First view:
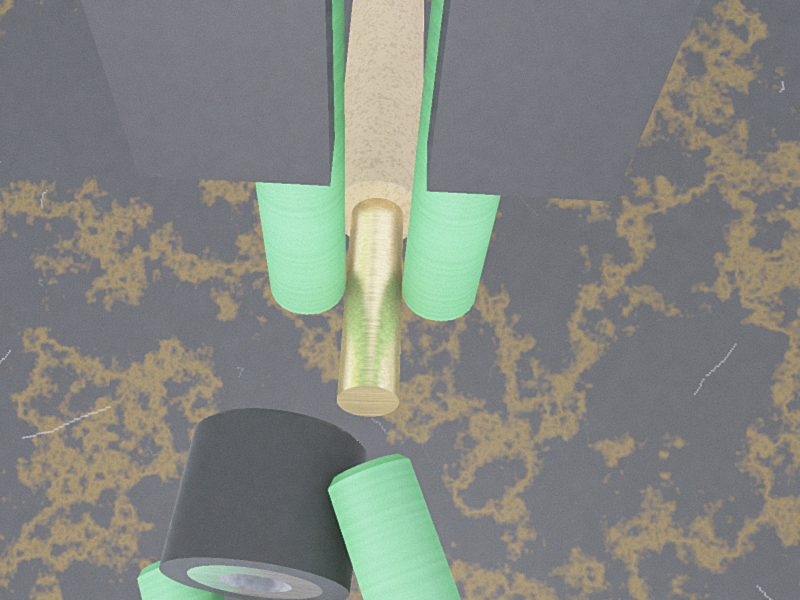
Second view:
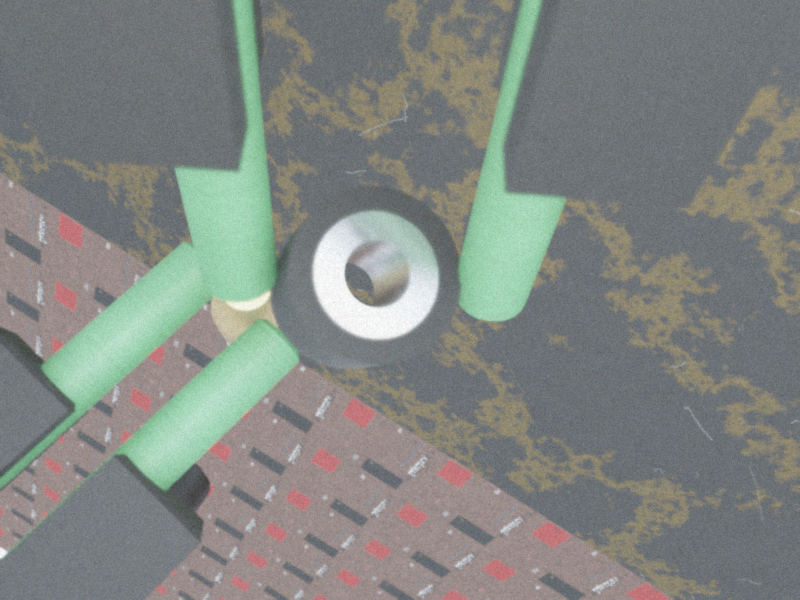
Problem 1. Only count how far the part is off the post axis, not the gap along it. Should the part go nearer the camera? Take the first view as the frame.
Yes
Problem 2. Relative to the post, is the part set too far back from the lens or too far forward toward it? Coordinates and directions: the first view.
Too far back from the lens, 12.6 mm.
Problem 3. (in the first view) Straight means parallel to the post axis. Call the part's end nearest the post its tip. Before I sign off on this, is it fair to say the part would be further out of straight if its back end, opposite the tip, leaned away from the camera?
Yes
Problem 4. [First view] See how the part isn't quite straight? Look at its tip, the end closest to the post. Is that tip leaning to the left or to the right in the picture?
Right
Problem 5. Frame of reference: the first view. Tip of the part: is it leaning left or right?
Right.
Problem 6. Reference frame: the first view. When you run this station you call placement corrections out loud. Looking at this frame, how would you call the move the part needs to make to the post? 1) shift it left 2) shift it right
2
